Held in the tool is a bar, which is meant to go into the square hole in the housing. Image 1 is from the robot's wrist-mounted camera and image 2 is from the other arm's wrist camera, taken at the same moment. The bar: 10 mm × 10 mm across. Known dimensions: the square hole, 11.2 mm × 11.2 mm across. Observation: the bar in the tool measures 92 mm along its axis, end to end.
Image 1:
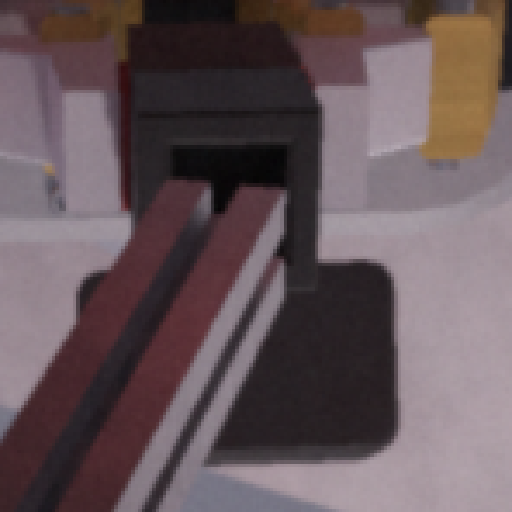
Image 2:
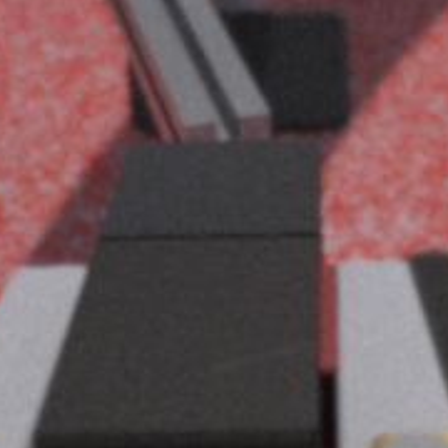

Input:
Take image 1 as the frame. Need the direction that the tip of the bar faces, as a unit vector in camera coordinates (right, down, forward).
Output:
[0.33, -0.58, 0.74]

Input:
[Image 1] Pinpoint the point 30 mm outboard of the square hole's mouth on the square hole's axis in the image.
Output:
(252,294)

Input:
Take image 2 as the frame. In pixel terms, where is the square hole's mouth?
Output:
(230,224)

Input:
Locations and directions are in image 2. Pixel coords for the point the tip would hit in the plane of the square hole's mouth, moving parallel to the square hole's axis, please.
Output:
(210,263)

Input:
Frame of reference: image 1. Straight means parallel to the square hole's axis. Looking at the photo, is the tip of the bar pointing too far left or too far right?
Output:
It's pointing too far right.

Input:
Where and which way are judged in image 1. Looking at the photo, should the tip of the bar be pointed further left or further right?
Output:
It should be pointed further left.

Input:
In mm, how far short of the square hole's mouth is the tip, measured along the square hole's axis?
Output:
28.0 mm

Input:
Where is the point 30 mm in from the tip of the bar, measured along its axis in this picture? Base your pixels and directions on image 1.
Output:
(121,426)

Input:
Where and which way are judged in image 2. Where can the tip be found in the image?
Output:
(228,155)

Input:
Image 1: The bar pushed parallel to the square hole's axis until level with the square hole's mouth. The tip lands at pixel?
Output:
(206,161)

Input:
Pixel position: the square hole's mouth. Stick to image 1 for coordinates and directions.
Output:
(228,203)

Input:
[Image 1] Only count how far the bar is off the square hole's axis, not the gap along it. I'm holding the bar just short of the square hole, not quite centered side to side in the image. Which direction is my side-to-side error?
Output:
Leftward.

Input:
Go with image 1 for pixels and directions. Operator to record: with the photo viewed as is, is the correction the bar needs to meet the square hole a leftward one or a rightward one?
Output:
Rightward

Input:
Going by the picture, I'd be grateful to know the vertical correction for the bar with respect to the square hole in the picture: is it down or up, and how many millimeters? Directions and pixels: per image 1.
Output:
Down, 4.2 mm

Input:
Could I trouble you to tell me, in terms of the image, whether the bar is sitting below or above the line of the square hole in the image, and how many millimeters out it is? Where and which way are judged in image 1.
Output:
Above, 4.2 mm

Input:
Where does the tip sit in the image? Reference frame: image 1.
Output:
(225,238)

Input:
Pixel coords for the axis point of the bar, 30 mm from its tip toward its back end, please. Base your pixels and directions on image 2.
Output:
(170,33)

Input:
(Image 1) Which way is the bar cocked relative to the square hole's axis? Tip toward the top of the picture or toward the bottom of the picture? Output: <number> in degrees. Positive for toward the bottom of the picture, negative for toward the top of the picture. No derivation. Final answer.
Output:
-12

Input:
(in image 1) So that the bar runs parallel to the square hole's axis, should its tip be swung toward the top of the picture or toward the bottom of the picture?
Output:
Down

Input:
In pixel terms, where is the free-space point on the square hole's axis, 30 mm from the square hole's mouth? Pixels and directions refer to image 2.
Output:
(246,114)

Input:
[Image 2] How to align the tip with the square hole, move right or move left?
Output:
Right

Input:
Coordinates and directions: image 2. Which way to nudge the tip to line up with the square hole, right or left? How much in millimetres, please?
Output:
Right, 1.3 mm
